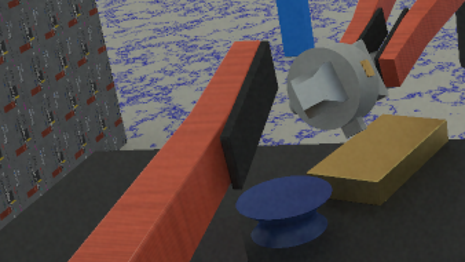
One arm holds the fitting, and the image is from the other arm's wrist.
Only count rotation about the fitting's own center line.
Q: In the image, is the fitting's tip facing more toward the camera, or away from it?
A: toward
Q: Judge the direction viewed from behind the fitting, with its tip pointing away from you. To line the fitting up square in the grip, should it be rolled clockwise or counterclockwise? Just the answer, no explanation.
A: counterclockwise
